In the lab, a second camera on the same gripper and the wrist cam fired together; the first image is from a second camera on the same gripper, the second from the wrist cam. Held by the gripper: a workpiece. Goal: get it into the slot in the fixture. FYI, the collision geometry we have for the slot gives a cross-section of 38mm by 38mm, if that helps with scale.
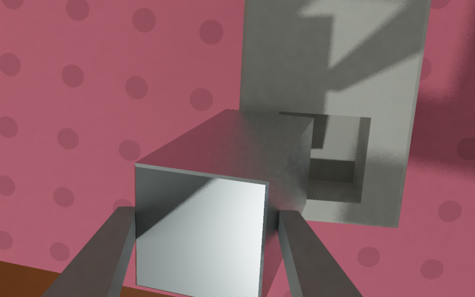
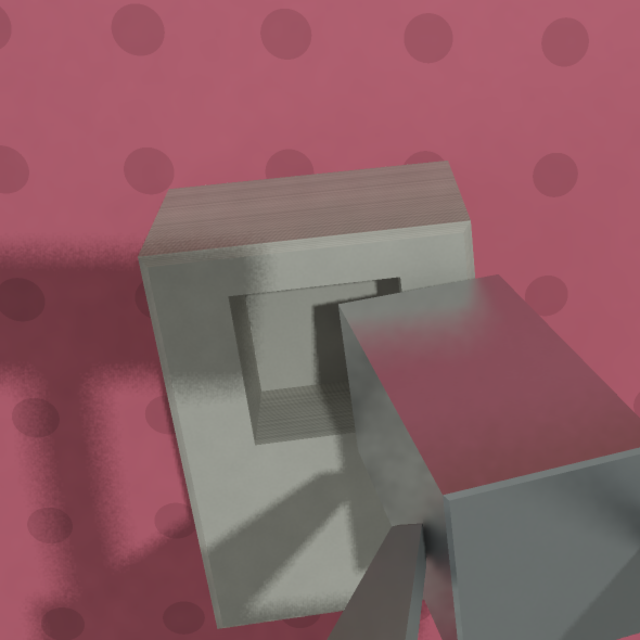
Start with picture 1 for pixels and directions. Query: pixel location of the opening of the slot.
(320, 158)
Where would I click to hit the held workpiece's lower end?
(266, 155)
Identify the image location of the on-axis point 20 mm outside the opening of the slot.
(323, 172)
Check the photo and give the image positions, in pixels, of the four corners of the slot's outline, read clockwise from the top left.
(279, 111), (371, 117), (360, 203), (272, 196)
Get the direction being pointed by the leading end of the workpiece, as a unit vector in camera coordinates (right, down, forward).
[0.28, -0.25, 0.93]
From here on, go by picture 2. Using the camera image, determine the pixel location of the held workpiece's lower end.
(426, 362)
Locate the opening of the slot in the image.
(326, 363)
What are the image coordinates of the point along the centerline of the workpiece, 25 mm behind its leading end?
(458, 409)
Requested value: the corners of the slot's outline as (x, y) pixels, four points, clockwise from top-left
(228, 296), (400, 276), (416, 424), (255, 445)
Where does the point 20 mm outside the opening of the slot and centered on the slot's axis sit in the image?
(325, 404)
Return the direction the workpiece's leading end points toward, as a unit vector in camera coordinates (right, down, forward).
[-0.32, -0.36, 0.88]
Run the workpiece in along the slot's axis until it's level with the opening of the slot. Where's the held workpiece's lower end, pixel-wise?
(425, 353)
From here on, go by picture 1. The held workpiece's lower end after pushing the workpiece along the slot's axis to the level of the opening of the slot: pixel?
(267, 152)
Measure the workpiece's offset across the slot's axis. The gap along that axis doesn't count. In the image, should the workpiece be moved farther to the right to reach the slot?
Yes
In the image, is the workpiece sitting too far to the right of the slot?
No
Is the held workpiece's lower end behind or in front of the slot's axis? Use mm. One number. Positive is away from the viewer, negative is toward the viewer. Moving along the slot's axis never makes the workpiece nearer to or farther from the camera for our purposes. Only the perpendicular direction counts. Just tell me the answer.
-3.4
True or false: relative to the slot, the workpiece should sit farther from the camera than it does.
True
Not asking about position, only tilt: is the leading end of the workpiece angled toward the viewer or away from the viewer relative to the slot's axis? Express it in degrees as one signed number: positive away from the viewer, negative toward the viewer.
+1
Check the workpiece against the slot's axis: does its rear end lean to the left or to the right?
left
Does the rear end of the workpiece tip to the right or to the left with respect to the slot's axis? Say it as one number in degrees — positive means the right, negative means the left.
-11
